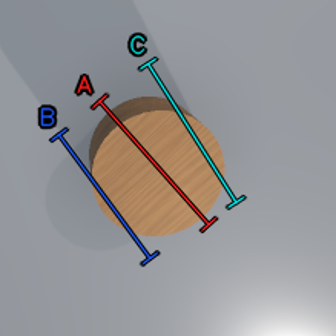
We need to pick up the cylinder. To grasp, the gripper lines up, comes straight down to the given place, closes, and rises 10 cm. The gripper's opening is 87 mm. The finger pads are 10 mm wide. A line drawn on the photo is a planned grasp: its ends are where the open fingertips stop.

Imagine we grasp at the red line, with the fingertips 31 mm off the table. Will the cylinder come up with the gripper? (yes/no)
yes
